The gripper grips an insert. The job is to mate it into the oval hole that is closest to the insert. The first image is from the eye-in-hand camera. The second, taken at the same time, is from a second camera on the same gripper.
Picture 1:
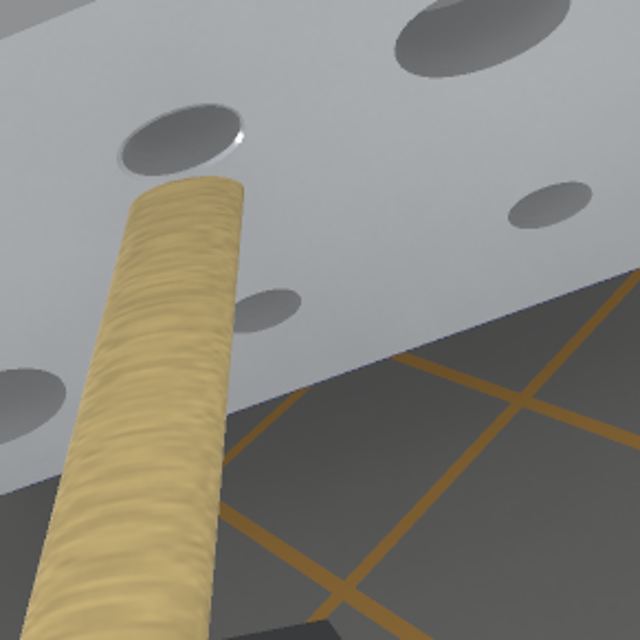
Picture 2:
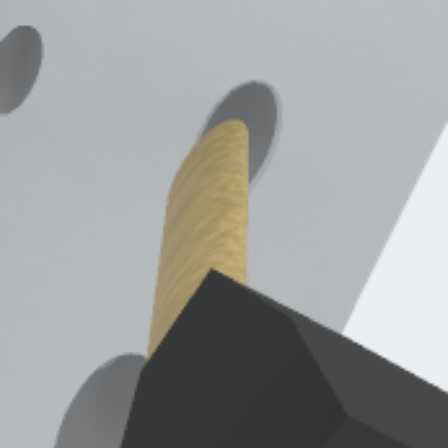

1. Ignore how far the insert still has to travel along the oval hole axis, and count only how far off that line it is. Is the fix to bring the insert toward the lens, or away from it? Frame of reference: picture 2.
Away from the lens, 1 mm.

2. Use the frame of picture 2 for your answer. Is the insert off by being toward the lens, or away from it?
Toward the lens, 1 mm.

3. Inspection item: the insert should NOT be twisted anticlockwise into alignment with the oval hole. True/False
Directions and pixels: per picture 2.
False

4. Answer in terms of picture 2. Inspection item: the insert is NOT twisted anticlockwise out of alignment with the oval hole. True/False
True

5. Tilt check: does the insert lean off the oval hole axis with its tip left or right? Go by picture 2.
Right

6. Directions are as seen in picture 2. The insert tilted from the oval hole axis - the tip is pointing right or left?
Right
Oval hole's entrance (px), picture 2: (234, 147)
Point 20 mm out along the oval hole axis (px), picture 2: (250, 261)
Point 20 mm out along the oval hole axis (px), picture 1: (157, 241)
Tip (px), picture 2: (207, 174)
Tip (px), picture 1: (186, 199)
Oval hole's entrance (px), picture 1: (180, 143)
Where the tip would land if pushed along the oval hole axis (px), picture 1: (193, 167)

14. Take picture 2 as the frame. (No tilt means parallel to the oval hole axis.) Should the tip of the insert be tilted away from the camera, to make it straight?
No

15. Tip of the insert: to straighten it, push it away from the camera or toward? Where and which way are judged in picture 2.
Toward
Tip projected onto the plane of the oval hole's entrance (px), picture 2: (203, 137)
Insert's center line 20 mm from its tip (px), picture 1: (162, 343)
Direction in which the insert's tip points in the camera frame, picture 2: [0.06, -0.29, 0.95]
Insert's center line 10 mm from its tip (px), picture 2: (203, 222)

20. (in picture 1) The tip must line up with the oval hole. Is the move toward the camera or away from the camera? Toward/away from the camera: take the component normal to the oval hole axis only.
Toward

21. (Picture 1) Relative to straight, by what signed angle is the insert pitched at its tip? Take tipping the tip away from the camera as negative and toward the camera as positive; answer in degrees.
+6°

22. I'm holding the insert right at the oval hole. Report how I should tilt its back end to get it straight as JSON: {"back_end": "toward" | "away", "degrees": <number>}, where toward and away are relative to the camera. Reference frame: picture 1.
{"back_end": "toward", "degrees": 6}
